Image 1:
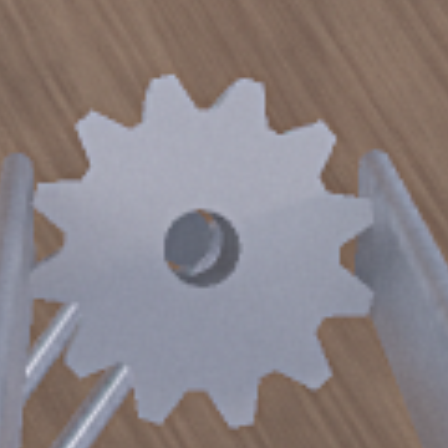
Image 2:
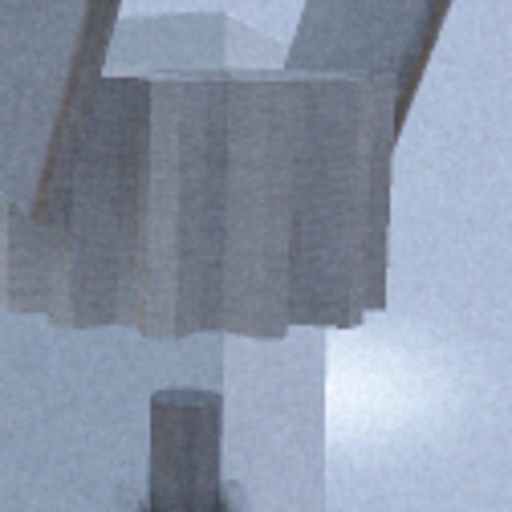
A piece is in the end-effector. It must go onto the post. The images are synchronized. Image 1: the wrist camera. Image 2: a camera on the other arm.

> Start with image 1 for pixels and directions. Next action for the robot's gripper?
It's lined up and straight, so slide it straight on.
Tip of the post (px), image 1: (184, 237)
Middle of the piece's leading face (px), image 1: (188, 240)
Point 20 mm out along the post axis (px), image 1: (195, 244)
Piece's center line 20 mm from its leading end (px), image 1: (201, 248)
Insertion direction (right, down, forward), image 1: [0.01, 0.14, 0.99]
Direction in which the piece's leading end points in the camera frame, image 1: [0.01, 0.14, 0.99]
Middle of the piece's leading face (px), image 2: (189, 299)
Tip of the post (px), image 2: (186, 396)
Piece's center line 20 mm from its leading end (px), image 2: (194, 76)
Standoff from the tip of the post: 0.009 m
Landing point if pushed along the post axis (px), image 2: (186, 396)
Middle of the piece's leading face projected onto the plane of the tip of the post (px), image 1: (184, 237)
